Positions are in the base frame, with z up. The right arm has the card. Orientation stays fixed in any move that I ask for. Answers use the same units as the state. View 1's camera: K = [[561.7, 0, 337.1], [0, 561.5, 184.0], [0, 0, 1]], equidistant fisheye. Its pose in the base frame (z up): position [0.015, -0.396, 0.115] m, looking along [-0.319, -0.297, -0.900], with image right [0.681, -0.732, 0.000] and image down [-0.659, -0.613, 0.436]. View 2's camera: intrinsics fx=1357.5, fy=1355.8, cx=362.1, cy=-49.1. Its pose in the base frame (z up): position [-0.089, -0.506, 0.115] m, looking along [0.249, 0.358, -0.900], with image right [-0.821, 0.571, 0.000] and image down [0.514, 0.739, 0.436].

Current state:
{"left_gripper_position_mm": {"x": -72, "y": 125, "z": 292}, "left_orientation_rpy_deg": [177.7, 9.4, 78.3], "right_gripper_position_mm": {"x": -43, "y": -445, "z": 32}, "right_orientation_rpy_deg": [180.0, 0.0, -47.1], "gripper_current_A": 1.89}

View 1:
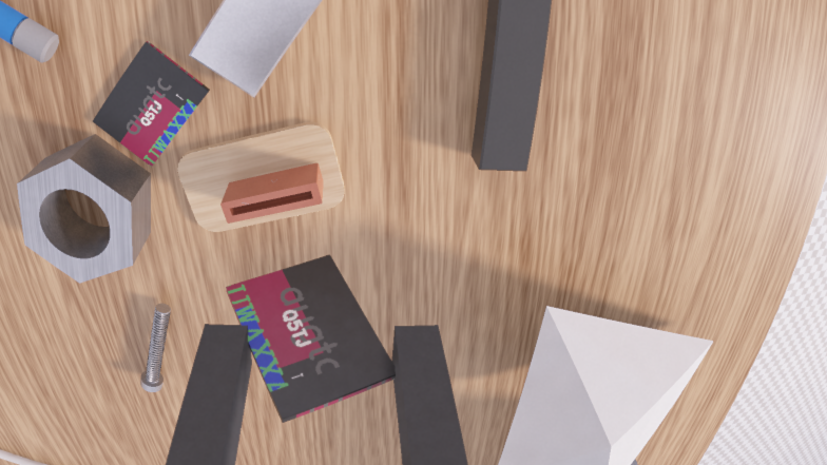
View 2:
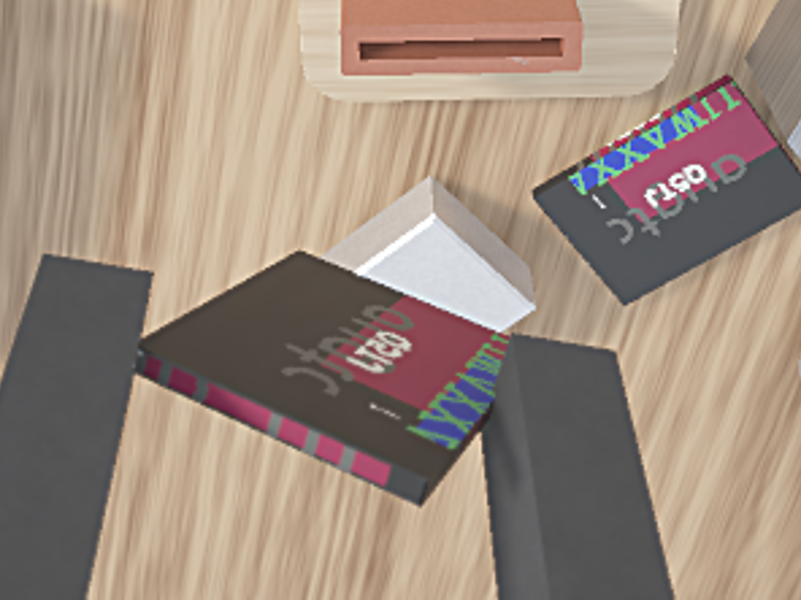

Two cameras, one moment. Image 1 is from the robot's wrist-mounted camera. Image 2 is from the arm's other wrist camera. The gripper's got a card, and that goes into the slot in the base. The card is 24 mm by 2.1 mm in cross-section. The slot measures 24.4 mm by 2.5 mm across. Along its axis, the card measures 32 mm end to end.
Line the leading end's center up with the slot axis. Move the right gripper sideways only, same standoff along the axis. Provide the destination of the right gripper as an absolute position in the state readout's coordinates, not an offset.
{"x": -51, "y": -444, "z": 32}

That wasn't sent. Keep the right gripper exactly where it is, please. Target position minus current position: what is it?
{"x": 0, "y": 0, "z": 0}
